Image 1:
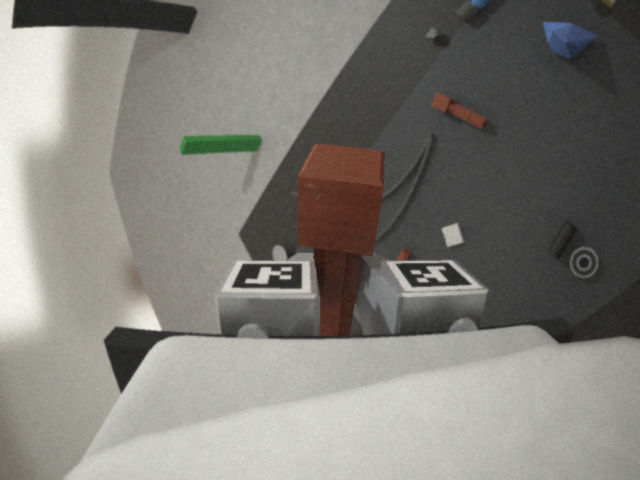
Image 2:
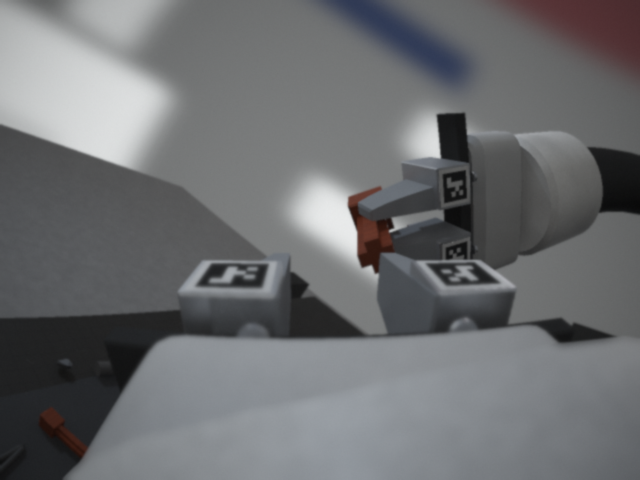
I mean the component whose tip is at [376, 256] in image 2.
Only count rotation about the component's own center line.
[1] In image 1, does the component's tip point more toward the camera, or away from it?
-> away
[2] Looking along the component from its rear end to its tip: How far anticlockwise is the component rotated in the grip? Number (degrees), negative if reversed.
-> -12
